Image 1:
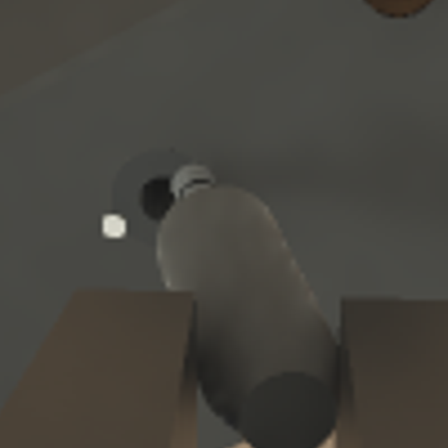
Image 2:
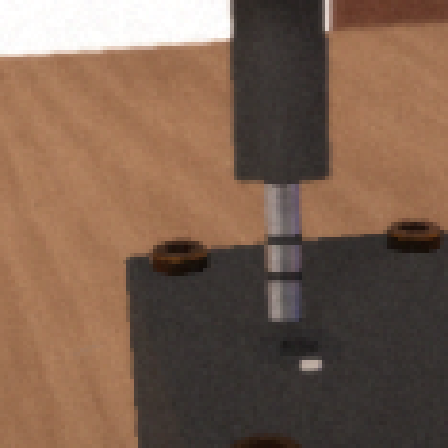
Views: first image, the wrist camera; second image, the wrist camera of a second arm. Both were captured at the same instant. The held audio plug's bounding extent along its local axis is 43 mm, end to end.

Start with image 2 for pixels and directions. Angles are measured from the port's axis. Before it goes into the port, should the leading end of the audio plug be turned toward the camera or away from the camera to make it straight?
away
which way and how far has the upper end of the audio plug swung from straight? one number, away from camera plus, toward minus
+11°
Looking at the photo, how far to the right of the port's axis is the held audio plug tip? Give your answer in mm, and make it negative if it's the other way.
-1.3
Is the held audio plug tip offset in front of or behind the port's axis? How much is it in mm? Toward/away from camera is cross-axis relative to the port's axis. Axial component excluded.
Behind, 3.0 mm
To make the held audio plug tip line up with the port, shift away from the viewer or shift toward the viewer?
Toward
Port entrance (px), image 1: [164, 199]
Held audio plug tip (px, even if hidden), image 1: [192, 183]
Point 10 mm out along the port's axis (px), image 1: [156, 250]
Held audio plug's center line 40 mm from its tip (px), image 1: [281, 396]
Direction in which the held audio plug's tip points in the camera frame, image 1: [-0.25, -0.51, 0.82]
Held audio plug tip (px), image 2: [285, 321]
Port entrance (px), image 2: [299, 347]
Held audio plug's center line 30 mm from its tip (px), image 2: [278, 6]
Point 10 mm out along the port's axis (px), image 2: [297, 248]
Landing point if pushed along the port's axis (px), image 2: [286, 335]
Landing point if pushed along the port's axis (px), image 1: [193, 176]
